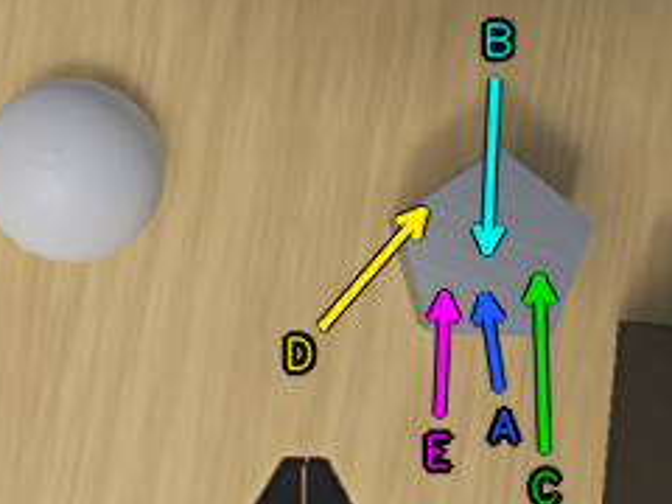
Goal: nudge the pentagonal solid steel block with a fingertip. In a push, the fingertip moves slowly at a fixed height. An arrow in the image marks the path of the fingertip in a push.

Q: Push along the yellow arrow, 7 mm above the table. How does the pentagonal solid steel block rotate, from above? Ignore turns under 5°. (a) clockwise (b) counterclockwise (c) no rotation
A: a
